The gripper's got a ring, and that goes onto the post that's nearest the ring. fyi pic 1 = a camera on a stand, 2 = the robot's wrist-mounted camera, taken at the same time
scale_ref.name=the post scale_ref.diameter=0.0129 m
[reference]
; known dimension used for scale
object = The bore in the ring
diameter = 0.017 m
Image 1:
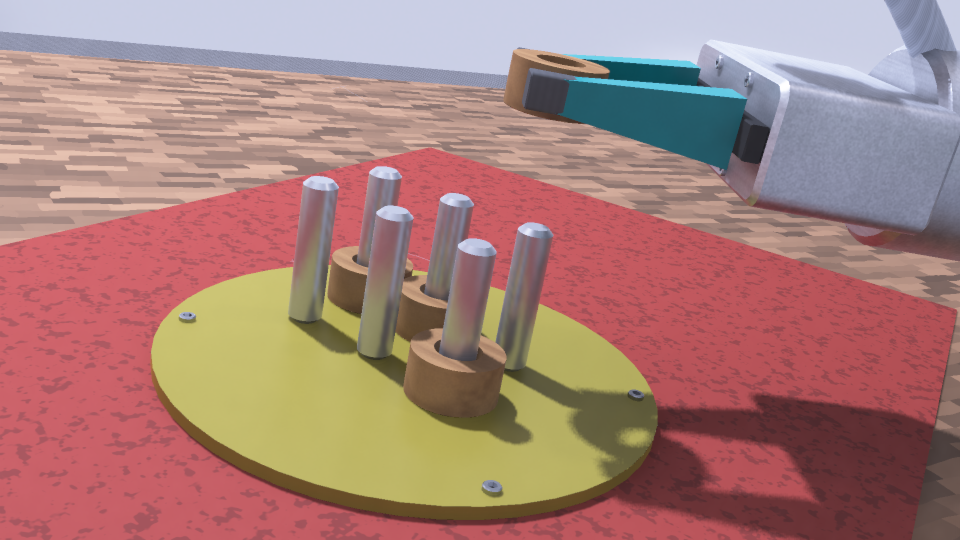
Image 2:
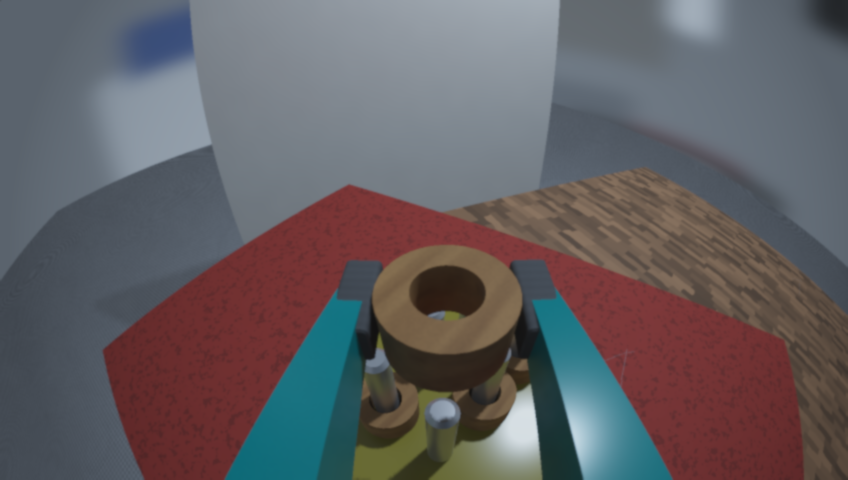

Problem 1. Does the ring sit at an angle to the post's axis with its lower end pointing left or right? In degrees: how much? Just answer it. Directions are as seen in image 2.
1° right
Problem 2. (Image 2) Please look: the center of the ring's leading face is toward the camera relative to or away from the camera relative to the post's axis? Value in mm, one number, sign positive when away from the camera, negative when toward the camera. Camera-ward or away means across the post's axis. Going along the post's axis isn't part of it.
3.4
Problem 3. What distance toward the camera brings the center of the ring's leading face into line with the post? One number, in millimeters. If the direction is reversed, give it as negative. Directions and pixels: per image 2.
3.4
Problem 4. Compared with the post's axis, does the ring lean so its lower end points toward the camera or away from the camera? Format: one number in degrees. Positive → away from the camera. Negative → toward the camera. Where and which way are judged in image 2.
1
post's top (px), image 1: (536, 226)
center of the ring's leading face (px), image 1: (550, 110)
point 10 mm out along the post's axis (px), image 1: (542, 200)
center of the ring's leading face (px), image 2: (446, 335)
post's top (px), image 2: (442, 411)
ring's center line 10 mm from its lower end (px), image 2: (447, 311)
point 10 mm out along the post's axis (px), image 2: (443, 399)
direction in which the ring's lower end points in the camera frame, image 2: [0.01, 0.80, 0.61]
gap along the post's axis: 41.7 mm
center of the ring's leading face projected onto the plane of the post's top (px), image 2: (442, 402)
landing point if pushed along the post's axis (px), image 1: (527, 225)
